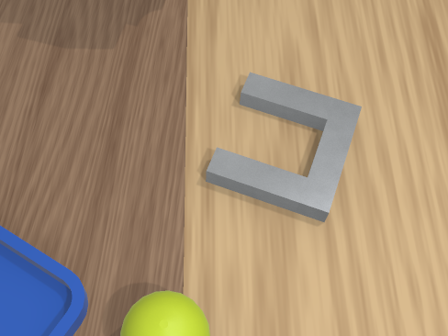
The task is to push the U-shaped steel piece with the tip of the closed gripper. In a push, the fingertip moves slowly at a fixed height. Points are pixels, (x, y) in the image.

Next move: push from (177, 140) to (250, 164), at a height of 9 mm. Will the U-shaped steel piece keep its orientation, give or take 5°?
No.
